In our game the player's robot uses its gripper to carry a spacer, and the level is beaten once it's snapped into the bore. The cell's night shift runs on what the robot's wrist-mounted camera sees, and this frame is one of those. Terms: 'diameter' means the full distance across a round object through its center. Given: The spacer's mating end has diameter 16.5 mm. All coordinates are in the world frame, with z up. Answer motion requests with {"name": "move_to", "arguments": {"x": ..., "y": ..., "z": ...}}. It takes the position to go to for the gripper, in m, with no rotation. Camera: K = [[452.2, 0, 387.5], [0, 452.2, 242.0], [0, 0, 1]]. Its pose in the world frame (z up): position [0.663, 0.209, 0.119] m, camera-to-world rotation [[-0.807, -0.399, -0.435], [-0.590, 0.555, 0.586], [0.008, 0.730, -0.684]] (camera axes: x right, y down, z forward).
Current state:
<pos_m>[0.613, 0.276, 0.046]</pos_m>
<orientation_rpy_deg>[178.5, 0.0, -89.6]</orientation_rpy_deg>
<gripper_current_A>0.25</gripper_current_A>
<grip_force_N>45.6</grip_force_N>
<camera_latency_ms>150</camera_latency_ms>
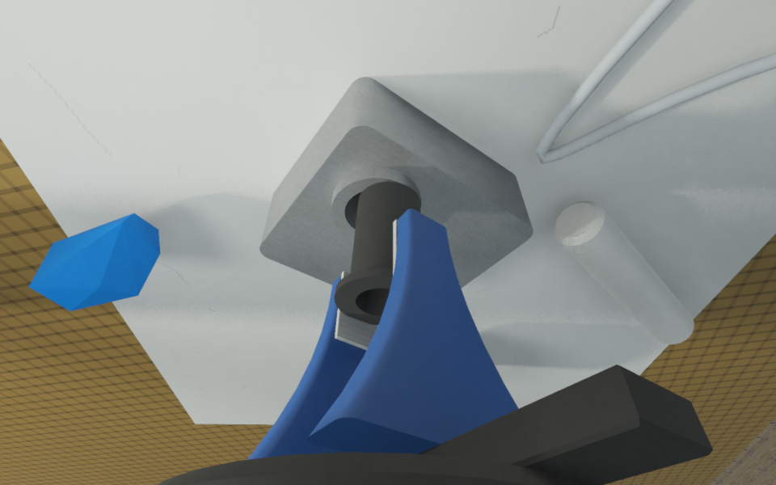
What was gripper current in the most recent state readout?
0.25 A
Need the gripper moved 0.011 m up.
{"name": "move_to", "arguments": {"x": 0.613, "y": 0.276, "z": 0.057}}
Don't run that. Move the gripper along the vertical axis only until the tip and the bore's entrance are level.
{"name": "move_to", "arguments": {"x": 0.613, "y": 0.276, "z": 0.045}}
